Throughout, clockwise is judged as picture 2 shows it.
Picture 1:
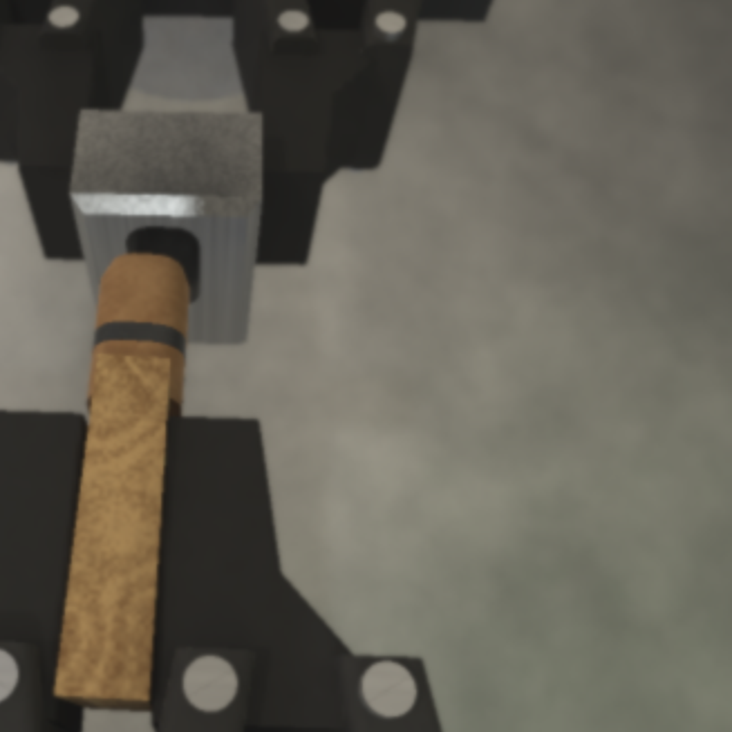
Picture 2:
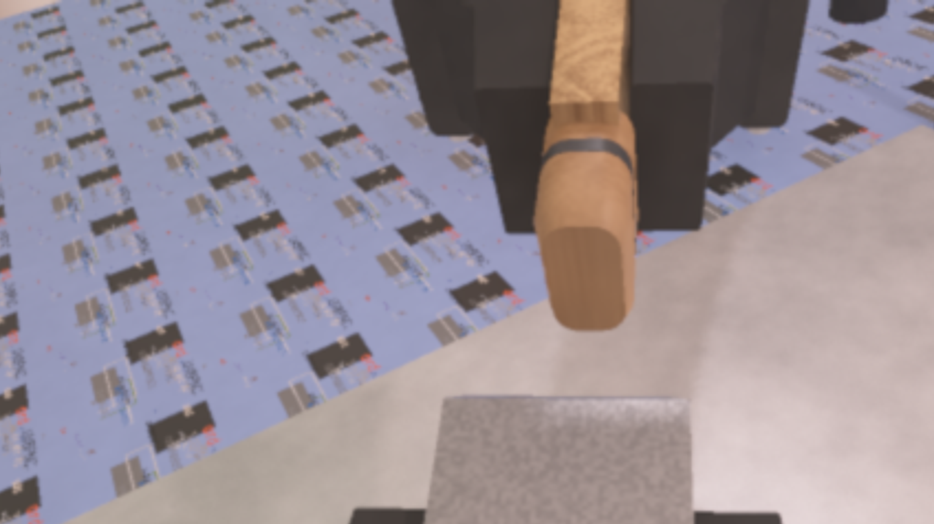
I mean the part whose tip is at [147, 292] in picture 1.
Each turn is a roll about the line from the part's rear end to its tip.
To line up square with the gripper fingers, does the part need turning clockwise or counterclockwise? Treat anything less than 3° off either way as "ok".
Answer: ok
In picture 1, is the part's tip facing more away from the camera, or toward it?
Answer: Away
